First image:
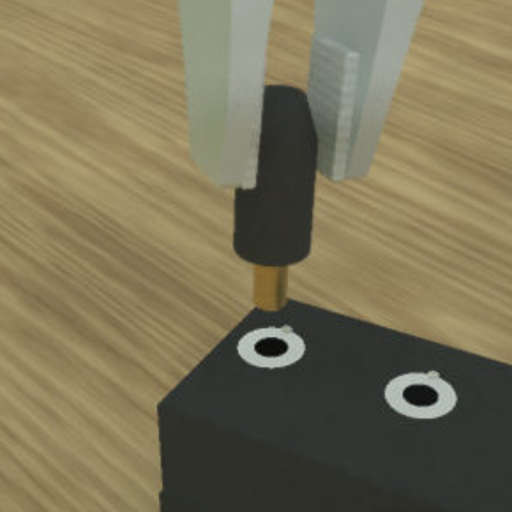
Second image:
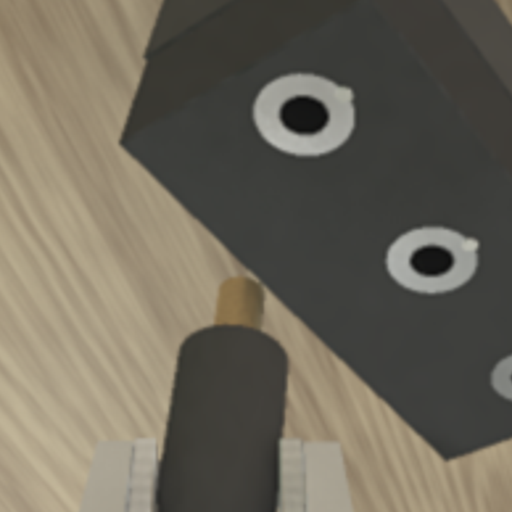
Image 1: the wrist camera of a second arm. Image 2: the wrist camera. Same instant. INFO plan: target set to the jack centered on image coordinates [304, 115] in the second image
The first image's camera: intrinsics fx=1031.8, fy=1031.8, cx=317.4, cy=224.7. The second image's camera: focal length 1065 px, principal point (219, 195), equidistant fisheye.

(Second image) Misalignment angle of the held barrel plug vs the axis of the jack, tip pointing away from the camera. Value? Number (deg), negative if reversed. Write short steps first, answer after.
If it were straight, the held barrel plug would be seen about 47° from end-on
It's seen about 47° from end-on
Its tail end leans 47 - 47 = 0°
Answer: 0
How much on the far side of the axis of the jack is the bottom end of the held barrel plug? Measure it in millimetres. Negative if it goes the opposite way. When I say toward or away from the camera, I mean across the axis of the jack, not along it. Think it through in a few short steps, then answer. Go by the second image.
The second image: tip at (242, 287), jack at (304, 115)
The first image: tip at (269, 304), jack at (271, 347)
Let g be the gap along the axis, d the offset away from the second image's camera, and s the offset to the right in the second image
s ≈ -4.2 mm
In the second image it looks 20.7 mm out along the axis: 0.6 g + 0.8 d + 0.02 s = 20.7
In the first image it looks 6.8 mm out along the axis: 0.81 g - 0.57 d + 0.18 s = 6.8
Solving: g = 18.1 mm, d = 12.4 mm
Answer: 12.4
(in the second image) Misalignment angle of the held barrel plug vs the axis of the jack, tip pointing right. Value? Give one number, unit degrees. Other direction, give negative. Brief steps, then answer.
Tip at (242, 287)
30 mm back along its center line: (215, 508)
If it were straight, that would be at (203, 505)
The difference has a component of 11.7 px right
At about 10.19 px/mm, that's 11.7 / 10.19 = 1.1 mm
Its tail end leans asin(1.1 / 30) = 2° that way, so its tip points left
Answer: -2
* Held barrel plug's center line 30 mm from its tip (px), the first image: (277, 136)
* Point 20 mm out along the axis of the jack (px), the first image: (271, 253)
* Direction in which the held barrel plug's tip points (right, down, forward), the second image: [0.10, -0.67, 0.74]
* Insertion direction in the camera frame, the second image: [0.14, -0.65, 0.74]
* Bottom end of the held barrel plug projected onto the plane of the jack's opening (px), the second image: (259, 186)
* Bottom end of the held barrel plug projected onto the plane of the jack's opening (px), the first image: (269, 393)
